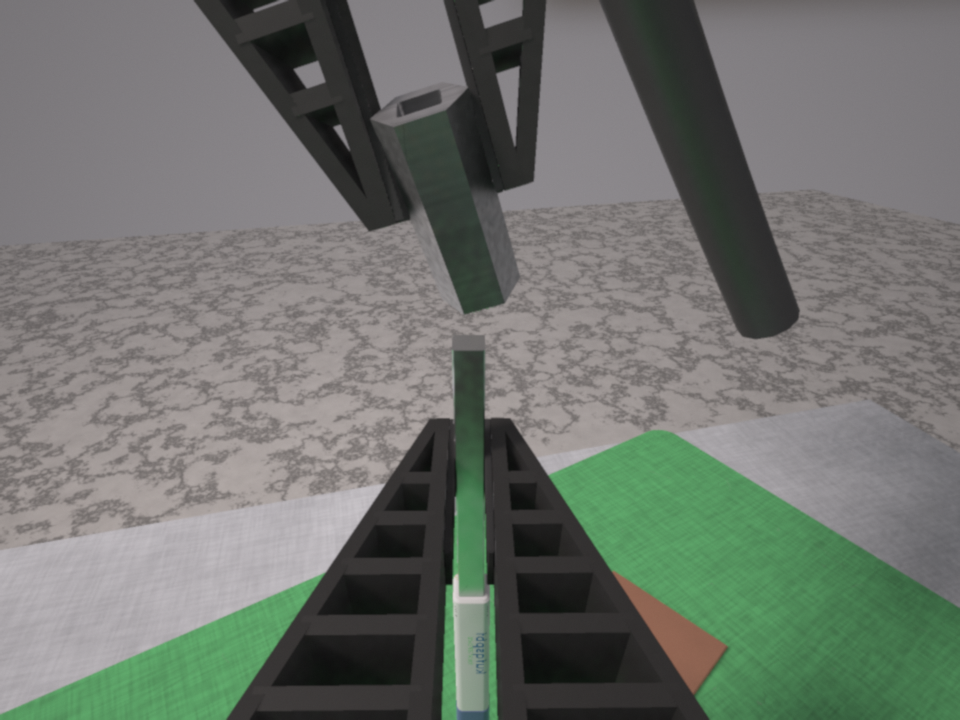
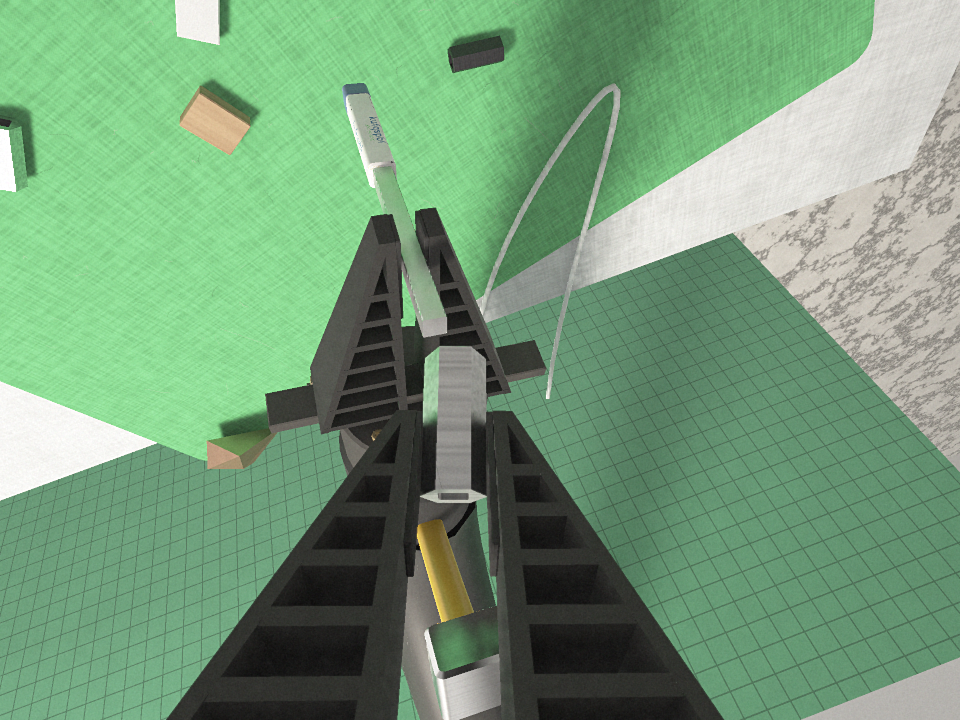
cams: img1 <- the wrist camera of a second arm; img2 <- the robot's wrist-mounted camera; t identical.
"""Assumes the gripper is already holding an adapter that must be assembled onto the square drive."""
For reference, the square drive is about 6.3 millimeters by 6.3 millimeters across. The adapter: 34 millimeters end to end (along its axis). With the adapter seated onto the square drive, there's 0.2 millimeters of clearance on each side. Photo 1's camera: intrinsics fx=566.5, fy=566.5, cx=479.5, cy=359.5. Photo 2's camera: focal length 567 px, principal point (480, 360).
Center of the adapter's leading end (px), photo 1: (481, 289)
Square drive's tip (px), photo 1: (468, 342)
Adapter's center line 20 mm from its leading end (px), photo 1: (448, 190)
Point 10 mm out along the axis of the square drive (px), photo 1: (468, 293)
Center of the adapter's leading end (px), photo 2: (455, 357)
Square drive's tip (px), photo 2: (434, 327)
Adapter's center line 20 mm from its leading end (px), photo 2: (454, 435)
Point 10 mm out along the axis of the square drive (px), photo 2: (444, 356)
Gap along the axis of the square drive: 11 mm
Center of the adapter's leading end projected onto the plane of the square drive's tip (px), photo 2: (444, 325)
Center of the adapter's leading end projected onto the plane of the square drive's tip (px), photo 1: (481, 342)
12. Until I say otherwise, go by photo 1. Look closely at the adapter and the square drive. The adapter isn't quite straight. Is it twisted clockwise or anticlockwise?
anticlockwise
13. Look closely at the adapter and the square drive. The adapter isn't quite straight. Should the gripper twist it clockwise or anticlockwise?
clockwise
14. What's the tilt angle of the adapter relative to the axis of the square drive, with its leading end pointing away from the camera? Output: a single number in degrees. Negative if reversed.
13
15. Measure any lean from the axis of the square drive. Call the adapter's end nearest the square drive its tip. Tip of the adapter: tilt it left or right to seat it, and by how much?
Left by 16°
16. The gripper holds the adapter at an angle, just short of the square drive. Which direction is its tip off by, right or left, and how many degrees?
Right, 16 degrees
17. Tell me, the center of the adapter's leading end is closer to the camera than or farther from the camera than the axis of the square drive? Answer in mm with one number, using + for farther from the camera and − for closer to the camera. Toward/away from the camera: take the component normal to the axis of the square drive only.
0
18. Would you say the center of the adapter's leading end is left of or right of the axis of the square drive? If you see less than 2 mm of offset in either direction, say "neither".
Right
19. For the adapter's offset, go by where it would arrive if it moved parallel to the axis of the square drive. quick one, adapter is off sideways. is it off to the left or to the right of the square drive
to the right
